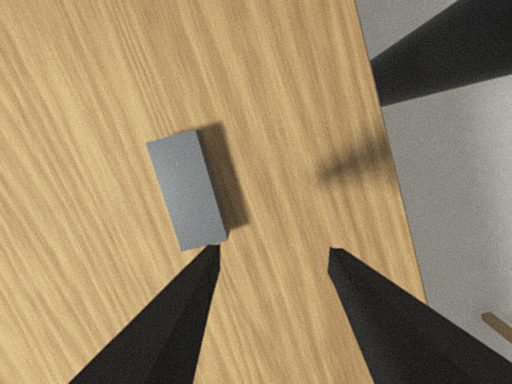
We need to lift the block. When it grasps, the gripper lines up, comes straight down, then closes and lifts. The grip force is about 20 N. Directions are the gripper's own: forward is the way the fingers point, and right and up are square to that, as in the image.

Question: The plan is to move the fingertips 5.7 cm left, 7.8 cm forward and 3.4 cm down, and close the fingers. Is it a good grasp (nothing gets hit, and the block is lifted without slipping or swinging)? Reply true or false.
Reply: false

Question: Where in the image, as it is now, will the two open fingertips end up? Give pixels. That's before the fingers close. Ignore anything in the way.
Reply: (160, 252) and (225, 253)
